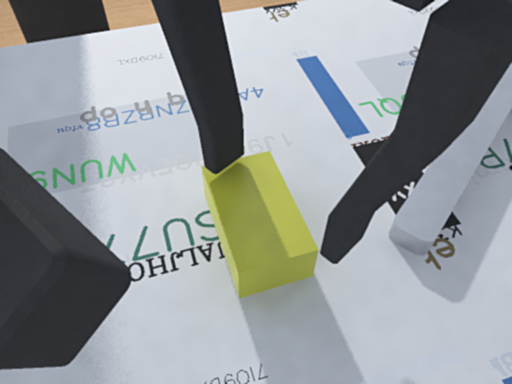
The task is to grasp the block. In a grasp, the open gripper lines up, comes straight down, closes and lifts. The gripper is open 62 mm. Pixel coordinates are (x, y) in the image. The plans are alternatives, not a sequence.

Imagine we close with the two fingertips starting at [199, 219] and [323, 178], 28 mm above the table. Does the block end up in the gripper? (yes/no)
no

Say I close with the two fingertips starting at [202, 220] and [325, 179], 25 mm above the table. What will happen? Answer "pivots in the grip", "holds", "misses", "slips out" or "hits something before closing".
misses

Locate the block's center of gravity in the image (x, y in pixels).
[255, 219]

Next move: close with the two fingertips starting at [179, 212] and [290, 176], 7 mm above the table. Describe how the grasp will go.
It's held firmly, and lifts cleanly.

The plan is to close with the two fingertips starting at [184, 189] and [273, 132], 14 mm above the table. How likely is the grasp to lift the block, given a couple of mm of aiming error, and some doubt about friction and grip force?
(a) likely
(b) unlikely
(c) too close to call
b

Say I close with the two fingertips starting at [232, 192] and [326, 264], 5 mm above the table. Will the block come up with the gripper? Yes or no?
No

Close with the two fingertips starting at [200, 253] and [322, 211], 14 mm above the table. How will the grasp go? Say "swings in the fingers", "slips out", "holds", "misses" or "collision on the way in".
holds

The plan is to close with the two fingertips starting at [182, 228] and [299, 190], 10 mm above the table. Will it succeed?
Yes

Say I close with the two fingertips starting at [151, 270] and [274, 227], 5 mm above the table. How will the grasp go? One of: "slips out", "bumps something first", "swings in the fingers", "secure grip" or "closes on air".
bumps something first
